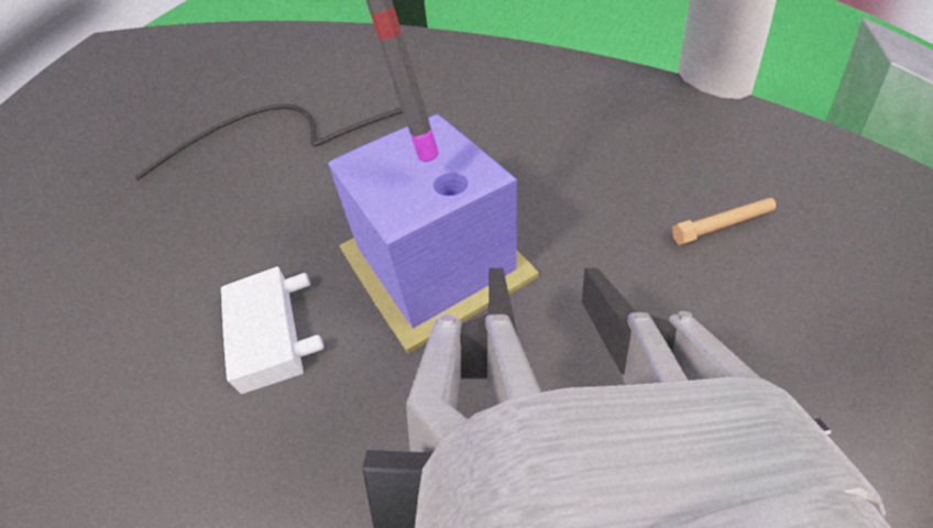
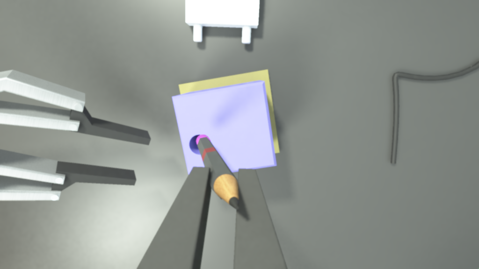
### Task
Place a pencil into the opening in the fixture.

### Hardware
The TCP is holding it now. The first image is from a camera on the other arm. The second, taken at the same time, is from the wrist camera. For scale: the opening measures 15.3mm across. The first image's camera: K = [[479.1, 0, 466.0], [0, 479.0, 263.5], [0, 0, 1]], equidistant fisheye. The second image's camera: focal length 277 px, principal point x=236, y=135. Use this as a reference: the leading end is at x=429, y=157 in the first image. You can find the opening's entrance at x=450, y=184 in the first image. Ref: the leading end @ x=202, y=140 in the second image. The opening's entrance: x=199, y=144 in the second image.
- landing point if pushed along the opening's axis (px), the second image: x=205, y=136
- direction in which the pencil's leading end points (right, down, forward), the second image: [-0.19, -0.12, 0.97]
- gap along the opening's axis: 14 mm
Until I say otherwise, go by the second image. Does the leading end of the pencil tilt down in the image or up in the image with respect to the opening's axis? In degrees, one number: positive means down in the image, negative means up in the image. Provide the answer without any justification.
+5
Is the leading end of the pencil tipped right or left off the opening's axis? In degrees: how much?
left, 13 degrees
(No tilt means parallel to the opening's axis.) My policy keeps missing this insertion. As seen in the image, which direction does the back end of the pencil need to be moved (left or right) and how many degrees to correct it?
Left, 13 degrees
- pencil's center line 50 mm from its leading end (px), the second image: x=209, y=154
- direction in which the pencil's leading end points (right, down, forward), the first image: [0.24, 0.74, 0.63]
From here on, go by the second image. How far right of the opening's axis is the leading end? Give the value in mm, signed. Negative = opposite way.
+5
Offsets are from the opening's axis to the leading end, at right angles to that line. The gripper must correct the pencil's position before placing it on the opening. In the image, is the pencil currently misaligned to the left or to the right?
To the right
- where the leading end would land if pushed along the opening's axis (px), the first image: x=433, y=182
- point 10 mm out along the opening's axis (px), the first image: x=448, y=165
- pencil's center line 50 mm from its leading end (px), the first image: x=392, y=44
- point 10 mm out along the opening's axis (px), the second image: x=197, y=148
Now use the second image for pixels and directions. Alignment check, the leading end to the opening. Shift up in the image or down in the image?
down
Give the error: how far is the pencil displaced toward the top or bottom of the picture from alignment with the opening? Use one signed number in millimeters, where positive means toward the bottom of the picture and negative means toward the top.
-6 mm
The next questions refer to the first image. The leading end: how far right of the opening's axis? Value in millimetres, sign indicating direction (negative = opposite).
-7
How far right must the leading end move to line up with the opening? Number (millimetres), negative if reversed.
+7
